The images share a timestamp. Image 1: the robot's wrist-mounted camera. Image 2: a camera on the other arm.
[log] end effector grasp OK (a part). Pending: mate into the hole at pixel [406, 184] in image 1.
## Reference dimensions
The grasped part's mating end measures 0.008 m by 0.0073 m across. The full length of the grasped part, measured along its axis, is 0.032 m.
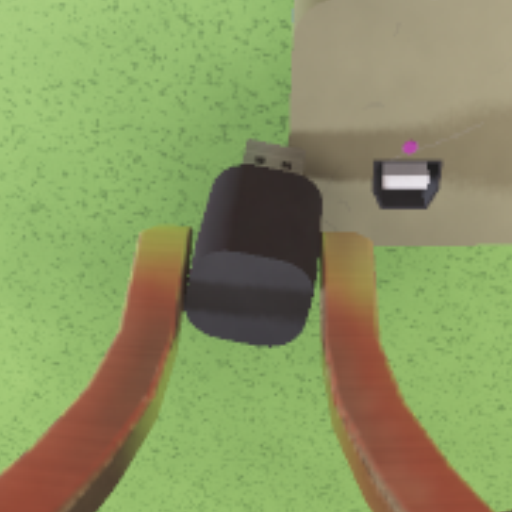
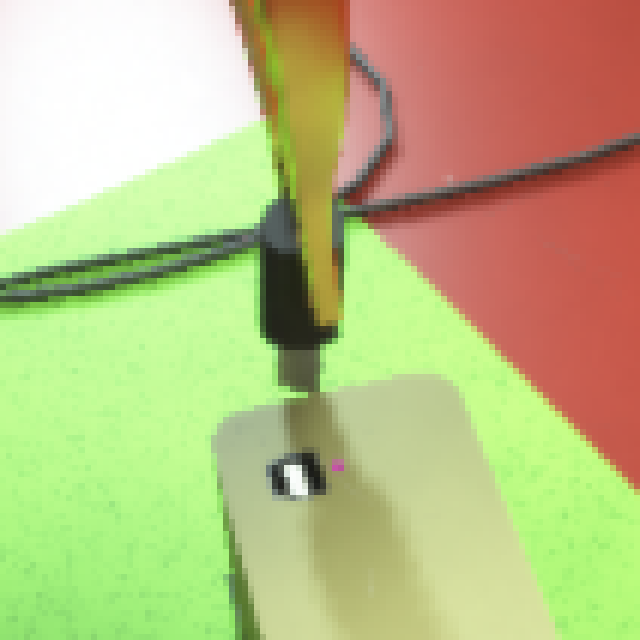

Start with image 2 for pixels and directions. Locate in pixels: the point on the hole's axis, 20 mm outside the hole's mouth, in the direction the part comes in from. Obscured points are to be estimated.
(286, 390)

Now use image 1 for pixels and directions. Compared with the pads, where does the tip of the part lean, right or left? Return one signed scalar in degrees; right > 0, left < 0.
+3

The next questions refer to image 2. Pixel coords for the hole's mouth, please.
(295, 476)

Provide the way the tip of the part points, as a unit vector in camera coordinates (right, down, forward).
[-0.02, 0.71, 0.70]

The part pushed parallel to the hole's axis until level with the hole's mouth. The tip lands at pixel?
(297, 386)

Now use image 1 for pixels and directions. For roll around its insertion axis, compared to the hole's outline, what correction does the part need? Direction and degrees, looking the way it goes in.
Counterclockwise 9°

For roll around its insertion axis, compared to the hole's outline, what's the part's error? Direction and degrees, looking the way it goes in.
Clockwise 9°

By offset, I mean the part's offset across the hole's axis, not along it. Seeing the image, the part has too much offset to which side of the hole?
The left

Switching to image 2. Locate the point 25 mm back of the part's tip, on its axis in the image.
(301, 259)

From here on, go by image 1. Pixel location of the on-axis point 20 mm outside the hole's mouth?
(417, 275)

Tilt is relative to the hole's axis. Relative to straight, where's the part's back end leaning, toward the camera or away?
It's leaning toward the camera.

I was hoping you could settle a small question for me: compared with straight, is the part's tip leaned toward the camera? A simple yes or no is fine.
No

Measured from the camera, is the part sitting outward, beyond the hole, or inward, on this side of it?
Inward

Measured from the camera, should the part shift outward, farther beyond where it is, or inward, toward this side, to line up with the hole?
Outward

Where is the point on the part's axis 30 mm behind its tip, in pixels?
(250, 290)

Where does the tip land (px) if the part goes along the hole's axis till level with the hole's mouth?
(272, 155)

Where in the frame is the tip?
(271, 165)

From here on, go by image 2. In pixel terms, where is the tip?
(296, 376)

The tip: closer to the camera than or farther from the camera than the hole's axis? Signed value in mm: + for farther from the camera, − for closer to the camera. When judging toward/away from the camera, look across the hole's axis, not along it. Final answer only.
+19.4

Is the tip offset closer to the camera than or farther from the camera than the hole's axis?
Farther

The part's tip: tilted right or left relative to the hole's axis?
Left

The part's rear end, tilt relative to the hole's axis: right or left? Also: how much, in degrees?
Right, 6°

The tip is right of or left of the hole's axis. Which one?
Right

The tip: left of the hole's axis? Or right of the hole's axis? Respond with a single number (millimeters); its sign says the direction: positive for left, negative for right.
-1.8
